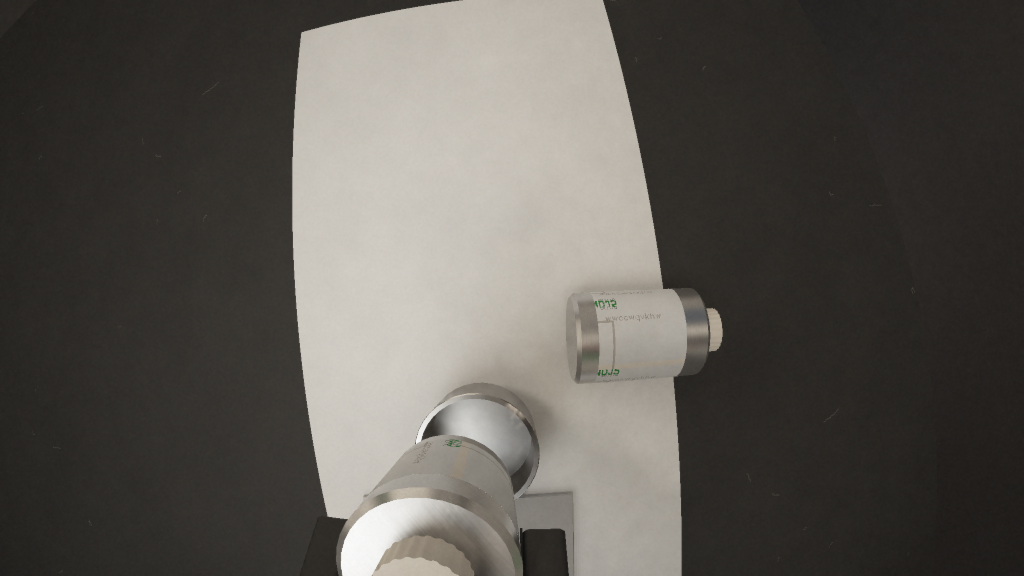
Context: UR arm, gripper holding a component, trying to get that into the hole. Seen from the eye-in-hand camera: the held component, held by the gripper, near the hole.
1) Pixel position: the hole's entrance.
(476, 454)

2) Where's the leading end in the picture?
(451, 492)

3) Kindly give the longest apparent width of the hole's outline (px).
115 px

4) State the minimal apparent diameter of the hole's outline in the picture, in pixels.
107 px

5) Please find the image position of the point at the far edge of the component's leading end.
(436, 538)

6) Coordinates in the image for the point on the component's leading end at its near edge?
(467, 441)

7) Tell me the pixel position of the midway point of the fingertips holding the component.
(438, 536)

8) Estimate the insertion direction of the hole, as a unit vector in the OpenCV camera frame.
[0.00, 0.08, 1.00]

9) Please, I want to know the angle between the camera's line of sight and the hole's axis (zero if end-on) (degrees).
17°

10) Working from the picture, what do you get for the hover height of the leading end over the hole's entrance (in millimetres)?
49.0 mm

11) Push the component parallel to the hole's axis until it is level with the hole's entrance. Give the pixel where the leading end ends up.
(464, 457)

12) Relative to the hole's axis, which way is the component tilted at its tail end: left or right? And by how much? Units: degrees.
Right, 1°

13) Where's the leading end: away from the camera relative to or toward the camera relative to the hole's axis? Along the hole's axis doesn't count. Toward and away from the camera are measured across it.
Away

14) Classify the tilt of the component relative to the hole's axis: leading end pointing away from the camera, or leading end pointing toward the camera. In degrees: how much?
Away, 3°

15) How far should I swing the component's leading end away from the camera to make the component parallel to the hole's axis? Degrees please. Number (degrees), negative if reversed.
-3
